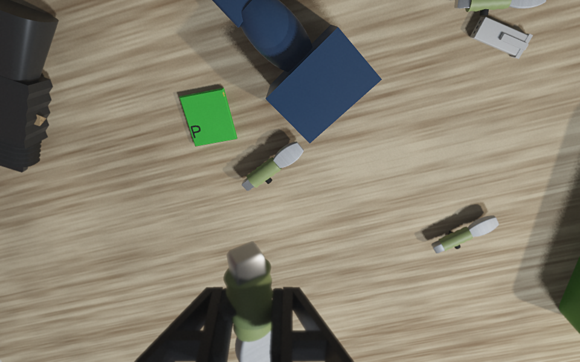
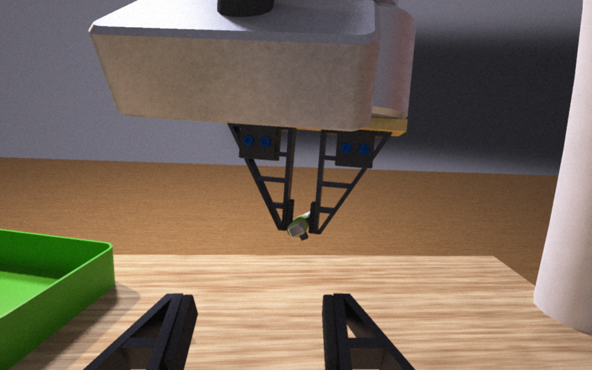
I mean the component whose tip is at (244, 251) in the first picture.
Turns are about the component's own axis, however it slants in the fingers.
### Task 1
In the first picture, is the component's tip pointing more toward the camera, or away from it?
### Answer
toward

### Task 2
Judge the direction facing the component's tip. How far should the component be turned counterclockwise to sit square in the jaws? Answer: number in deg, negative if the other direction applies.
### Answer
-30
